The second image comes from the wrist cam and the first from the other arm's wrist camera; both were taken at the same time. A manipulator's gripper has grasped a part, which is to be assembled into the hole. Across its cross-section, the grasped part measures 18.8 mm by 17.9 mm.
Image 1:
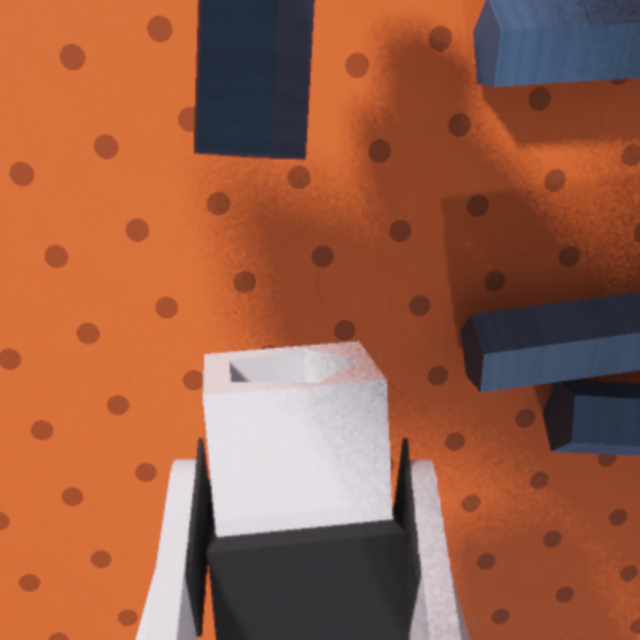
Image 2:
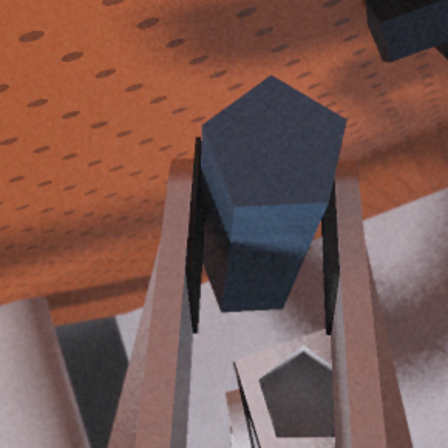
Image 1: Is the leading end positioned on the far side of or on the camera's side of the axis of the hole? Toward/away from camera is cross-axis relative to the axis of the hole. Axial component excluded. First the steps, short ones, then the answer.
Leading end at (245, 155), hole at (288, 365)
Gap along the axis ≈ 28.9 mm
Pushed straight in, it lands at (259, 332)
Its miss has a component of 35.3 px away from the camera
Scale that way ≈ 1.48 px/mm
Offset = 35.3 / 1.48 = 23.9 mm
Answer: far side

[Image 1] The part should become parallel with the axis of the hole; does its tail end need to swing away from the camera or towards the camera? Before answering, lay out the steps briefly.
If it were straight, the part would be seen about 89° from end-on
It's seen about 92° from end-on
Its tail end leans 92 - 89 = 3° away from the camera, so its leading end points towards the camera
Answer: towards

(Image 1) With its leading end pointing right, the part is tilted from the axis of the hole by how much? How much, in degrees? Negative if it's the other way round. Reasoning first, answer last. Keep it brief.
Leading end at (245, 155)
20 mm back along its center line: (250, 23)
If it were straight, that would be at (234, 22)
The difference has a component of 16.0 px right
At about 6.47 px/mm, that's 16.0 / 6.47 = 2.5 mm
Its tail end leans asin(2.5 / 20) = 7° that way, so its leading end points left
Answer: -7

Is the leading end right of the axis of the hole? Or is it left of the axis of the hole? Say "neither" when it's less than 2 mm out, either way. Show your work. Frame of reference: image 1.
Leading end at (245, 155), hole at (288, 365)
Gap along the axis ≈ 28.9 mm
Pushed straight in, it lands at (259, 332)
Its miss has a component of 26.5 px left
Scale that way ≈ 6.43 px/mm
Offset = 26.5 / 6.43 = 4.1 mm
Answer: left

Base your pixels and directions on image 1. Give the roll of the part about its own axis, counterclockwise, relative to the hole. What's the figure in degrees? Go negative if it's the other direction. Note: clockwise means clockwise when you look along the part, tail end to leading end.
4

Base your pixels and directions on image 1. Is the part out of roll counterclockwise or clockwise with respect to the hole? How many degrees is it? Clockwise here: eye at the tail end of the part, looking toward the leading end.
4 degrees counterclockwise
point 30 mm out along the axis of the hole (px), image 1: (273, 149)
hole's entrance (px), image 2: (304, 395)
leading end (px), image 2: (249, 268)
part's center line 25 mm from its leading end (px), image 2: (257, 231)
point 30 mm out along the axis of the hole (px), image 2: (305, 389)
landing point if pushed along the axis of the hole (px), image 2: (256, 290)
